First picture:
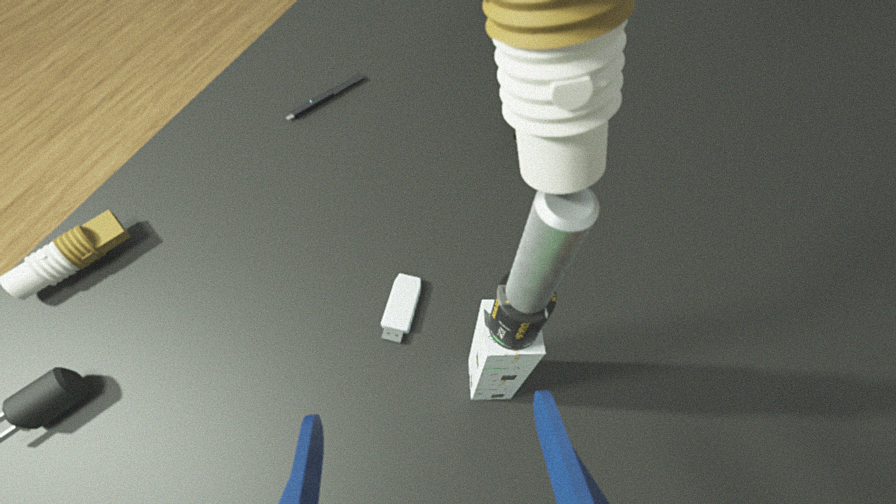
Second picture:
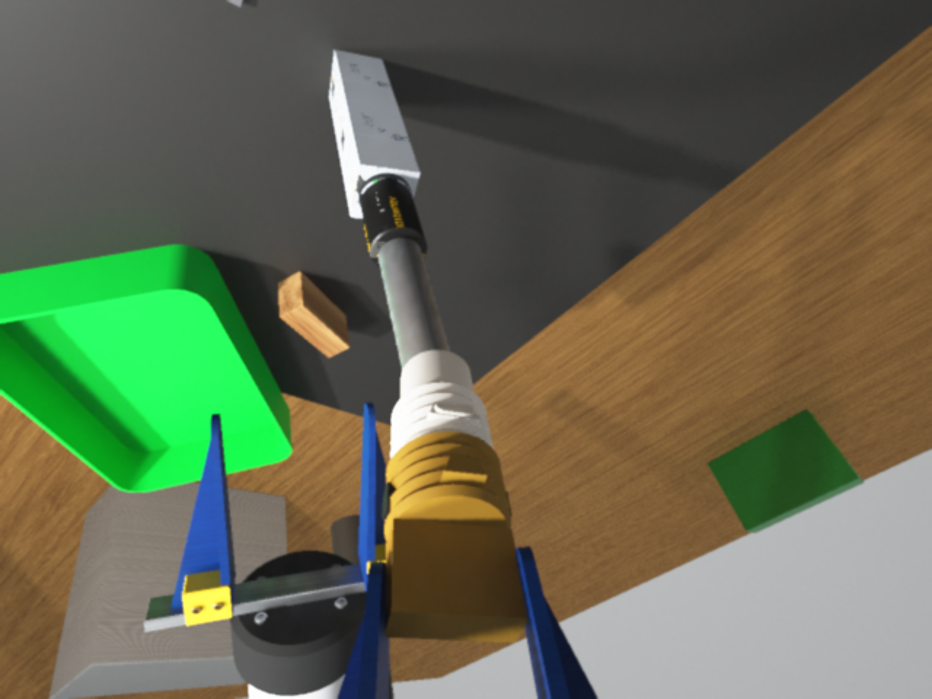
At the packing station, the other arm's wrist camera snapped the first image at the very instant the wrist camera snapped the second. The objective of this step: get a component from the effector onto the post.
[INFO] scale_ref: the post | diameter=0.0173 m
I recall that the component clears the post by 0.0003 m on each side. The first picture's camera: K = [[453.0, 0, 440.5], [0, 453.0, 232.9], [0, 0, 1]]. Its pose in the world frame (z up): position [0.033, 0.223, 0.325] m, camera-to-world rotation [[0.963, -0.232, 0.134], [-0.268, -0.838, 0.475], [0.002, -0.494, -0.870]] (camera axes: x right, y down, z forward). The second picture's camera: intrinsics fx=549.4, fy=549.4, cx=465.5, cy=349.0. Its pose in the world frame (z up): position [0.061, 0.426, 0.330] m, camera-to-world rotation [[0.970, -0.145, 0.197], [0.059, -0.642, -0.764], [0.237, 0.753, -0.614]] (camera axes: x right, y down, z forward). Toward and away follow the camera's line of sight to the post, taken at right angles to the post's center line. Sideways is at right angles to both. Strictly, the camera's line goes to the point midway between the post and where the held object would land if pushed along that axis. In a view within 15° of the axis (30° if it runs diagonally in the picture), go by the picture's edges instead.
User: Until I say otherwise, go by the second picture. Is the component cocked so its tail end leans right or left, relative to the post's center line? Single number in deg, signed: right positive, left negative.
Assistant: -6
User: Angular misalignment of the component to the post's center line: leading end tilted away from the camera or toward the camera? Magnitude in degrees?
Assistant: away, 17°
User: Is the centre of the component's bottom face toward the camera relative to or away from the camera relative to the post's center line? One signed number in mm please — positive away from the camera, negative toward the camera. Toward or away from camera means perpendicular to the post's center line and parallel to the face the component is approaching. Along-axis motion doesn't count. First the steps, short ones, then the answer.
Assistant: The second picture: leading end at (436,378), post at (431,382)
The first picture: leading end at (562,166), post at (568,199)
Let g be the gap along the axis, d the offset away from the second picture's camera, and s the offset to the right in the second picture
s ≈ 1.7 mm
In the second picture it looks -0.9 mm out along the axis: 0.81 g + 0.58 d = -0.9
In the first picture it looks 7.6 mm out along the axis: 0.6 g - 0.49 d + 0.63 s = 7.6
Solving: g = 4.5 mm, d = -7.8 mm
Final answer: -7.8
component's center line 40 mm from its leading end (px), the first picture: (557,15)
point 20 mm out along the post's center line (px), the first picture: (590,151)
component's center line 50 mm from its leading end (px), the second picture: (446,503)
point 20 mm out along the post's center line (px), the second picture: (444,433)
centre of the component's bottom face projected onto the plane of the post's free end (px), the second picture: (433,367)
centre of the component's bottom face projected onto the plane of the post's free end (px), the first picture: (558,176)
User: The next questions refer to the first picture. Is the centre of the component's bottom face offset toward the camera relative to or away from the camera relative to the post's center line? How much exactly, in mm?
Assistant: away, 6.3 mm
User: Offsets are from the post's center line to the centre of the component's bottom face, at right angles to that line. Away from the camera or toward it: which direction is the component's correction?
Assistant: Toward the camera.
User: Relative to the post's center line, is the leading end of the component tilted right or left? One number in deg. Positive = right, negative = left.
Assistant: 17
